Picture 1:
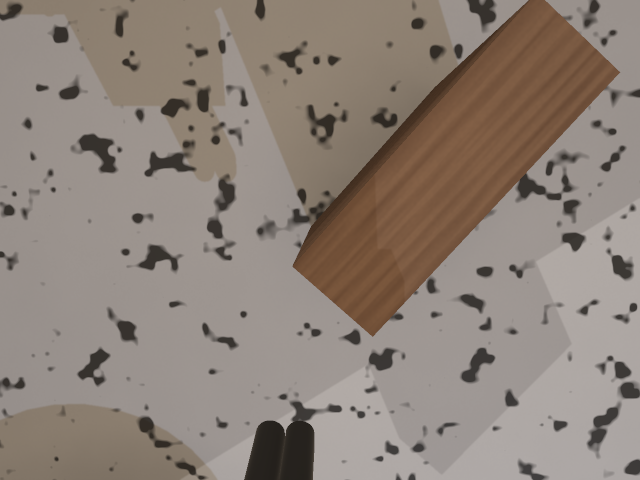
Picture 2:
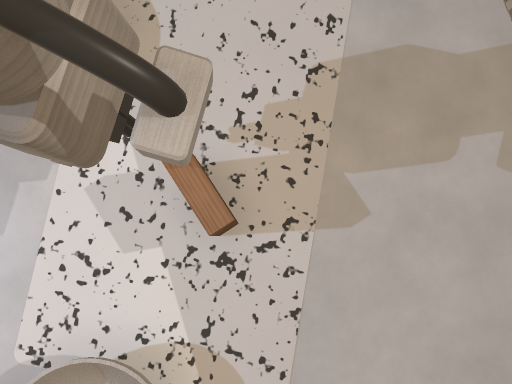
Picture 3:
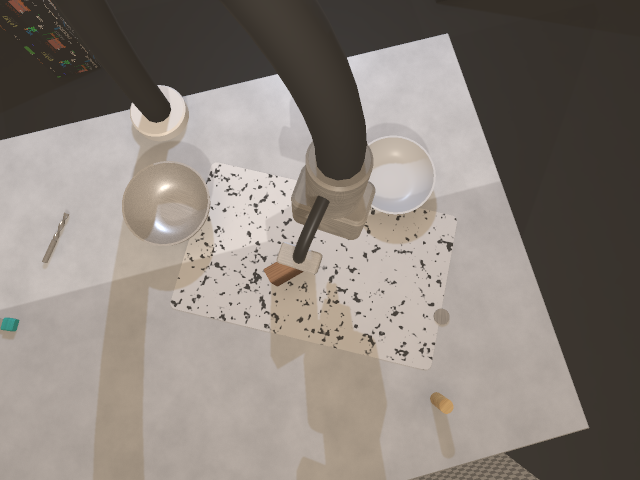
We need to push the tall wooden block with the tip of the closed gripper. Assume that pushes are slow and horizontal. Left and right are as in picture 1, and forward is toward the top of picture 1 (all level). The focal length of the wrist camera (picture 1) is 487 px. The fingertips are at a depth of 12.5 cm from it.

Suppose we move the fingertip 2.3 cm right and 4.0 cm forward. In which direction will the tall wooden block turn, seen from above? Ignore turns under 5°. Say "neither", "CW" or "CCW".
neither

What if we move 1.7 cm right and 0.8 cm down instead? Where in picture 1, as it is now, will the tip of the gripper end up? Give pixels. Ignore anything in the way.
[352, 421]

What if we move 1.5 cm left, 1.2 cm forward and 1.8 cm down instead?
[240, 363]

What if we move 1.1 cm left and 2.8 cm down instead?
[257, 389]
